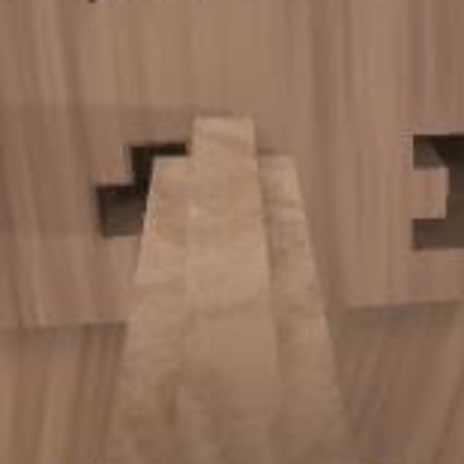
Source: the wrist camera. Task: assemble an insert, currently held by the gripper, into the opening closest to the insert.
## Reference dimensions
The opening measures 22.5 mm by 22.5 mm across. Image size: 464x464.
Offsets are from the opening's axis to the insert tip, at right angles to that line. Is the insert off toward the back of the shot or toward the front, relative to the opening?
Toward the front
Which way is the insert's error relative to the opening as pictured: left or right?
Right
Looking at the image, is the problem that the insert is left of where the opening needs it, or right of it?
It's right of it.
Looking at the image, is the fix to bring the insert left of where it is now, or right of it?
The fix is to bring it left.
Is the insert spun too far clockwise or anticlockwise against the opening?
clockwise
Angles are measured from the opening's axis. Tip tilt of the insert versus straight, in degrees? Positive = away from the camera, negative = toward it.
-4.0°
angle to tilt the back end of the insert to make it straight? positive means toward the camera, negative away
+4.0°
